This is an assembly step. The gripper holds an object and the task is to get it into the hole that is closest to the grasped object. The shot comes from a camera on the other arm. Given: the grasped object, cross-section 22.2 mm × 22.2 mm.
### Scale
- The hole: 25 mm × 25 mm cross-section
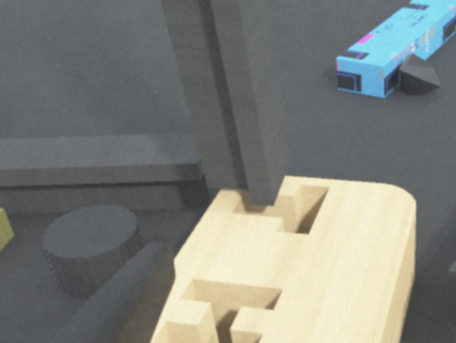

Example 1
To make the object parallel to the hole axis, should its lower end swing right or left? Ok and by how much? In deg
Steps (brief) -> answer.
Lower end at [247, 180]
50 mm back along its center line: [215, 23]
If it were straight, that would be at [222, 13]
The difference has a component of 7.7 px left
At about 3.94 px/mm, that's 7.7 / 3.94 = 2.0 mm
Its tail end leans asin(2.0 / 50) = 2° that way, so its lower end points right
=> Left, 2°

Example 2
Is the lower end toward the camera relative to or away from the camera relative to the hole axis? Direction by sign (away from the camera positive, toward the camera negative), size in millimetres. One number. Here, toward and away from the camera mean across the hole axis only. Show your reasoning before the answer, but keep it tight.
Lower end at [247, 180], hole at [278, 205]
Gap along the axis ≈ 2.6 mm
Pushed straight in, it lands at [248, 187]
Its miss has a component of 21.7 px away from the camera
Scale that way ≈ 1.79 px/mm
Offset = 21.7 / 1.79 = 12.1 mm
=> 12.1

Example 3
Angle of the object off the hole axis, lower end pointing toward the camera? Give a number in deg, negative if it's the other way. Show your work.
Lower end at [247, 180]
50 mm back along its center line: [215, 23]
If it were straight, that would be at [222, 13]
The difference has a component of 7.0 px toward the camera
At about 1.31 px/mm, that's 7.0 / 1.31 = 5.3 mm
Its tail end leans asin(5.3 / 50) = 6° that way, so its lower end points away from the camera
=> -6

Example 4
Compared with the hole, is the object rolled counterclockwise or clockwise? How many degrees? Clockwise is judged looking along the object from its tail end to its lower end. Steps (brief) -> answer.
Across its lower end, its midline runs from [212, 178] to [282, 182]
Matched to the hole, that would run from [212, 177] to [282, 183]
So it's rolled about 2° counterclockwise
=> Counterclockwise, 2°
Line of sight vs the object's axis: 53°
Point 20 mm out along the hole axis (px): [271, 144]
